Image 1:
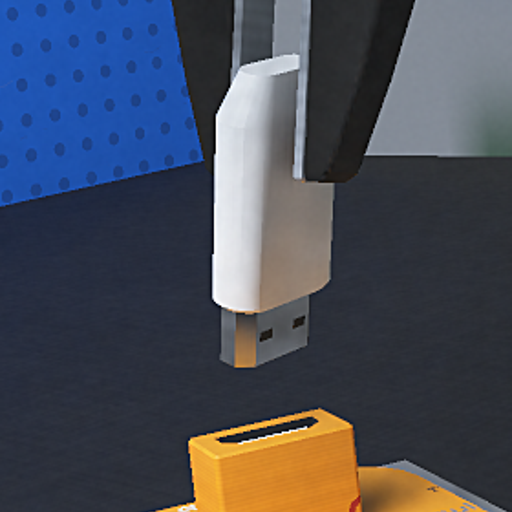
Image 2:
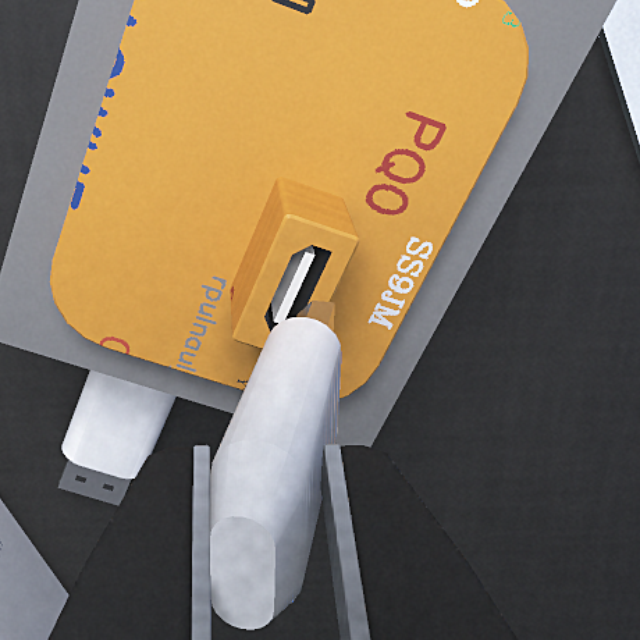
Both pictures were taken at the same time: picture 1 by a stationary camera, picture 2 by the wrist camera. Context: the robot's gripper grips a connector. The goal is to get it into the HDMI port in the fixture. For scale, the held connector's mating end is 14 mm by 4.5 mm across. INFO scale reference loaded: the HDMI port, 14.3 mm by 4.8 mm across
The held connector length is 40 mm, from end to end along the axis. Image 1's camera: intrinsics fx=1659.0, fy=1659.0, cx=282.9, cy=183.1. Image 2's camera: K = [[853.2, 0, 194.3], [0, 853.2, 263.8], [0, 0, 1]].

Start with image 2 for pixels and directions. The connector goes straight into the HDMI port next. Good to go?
No. Swing the connector's back end 14° to the right and 6° away from the viewer, pivoting on its tip. Roll it 21° clockwise, as seen from its back end. Shift the connector 1.0 mm to the left and 3.5 mm toward the viewer. Then guide it straight in.
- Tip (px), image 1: (269, 351)
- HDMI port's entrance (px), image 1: (270, 431)
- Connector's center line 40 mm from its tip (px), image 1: (279, 67)
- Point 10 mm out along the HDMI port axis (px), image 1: (261, 358)
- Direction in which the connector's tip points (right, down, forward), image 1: [-0.03, 0.93, 0.35]
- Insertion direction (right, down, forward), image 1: [0.11, 0.98, 0.14]
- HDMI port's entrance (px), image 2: (294, 291)
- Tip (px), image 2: (314, 350)
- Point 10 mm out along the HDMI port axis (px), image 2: (301, 328)
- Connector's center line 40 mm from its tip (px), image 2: (243, 571)
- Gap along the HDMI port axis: 10.0 mm
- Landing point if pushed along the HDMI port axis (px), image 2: (306, 312)
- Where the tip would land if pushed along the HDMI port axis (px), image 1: (278, 423)

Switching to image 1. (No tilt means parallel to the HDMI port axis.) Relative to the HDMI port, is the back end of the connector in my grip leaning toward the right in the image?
Yes

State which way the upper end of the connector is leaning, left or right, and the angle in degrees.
Right, 8 degrees
